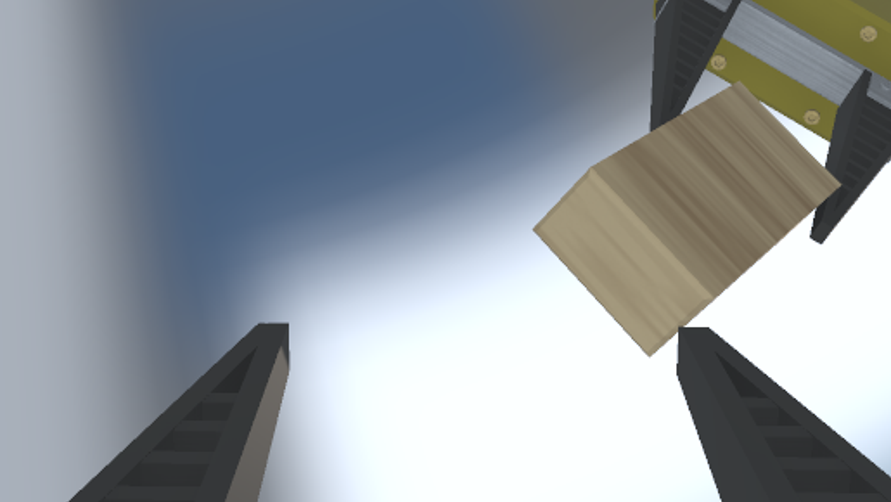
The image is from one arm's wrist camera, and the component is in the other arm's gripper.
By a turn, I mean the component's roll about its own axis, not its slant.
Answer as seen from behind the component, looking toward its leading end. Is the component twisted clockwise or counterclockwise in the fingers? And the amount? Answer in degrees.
counterclockwise, 10.9°

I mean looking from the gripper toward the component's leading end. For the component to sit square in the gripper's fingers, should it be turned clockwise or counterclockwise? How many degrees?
clockwise, 10.9°

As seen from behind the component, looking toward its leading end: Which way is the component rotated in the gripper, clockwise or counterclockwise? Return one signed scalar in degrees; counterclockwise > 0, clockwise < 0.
10.9

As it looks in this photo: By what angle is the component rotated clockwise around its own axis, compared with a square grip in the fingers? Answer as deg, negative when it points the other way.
10.9
